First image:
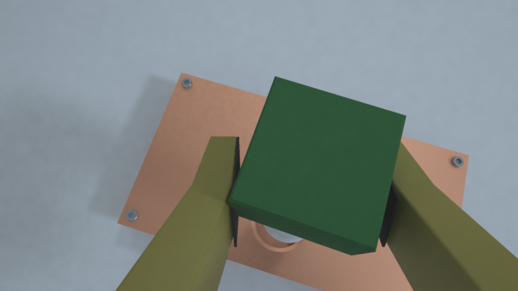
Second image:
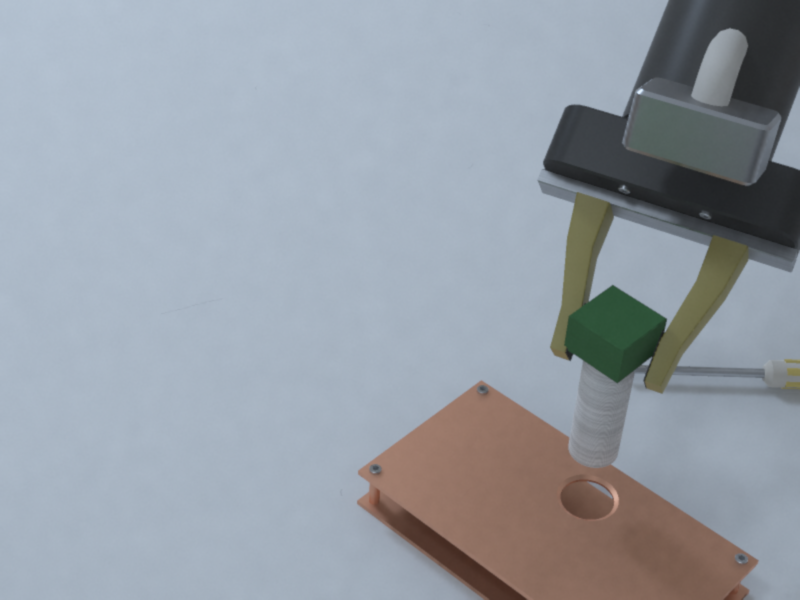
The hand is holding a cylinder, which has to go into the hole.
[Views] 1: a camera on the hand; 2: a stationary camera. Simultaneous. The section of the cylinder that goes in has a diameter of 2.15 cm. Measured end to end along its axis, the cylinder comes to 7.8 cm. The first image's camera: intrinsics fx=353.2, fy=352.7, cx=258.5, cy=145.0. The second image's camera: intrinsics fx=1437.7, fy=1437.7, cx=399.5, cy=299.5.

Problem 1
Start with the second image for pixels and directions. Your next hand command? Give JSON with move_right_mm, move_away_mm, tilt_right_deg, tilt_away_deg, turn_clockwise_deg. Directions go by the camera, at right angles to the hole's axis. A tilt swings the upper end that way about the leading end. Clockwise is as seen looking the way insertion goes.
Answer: {"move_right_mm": 1.3, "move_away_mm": -0.3, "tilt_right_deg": 0, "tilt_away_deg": 2, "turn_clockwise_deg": 0}
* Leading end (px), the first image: (288,215)
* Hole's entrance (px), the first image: (280,222)
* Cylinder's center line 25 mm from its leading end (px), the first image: (294,204)
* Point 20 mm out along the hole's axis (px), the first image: (283,217)
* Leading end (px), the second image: (593,449)
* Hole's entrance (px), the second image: (587,497)
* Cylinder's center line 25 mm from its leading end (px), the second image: (600,408)
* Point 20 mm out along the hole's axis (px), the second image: (593,466)
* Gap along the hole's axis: 30 mm
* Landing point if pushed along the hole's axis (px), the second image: (584,496)
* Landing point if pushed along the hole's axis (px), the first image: (283,222)

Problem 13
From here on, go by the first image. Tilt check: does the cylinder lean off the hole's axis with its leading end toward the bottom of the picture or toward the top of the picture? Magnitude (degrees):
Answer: 2 degrees down

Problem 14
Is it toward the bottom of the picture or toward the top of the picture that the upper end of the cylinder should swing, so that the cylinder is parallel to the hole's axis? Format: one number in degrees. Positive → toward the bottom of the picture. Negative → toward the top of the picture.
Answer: 2
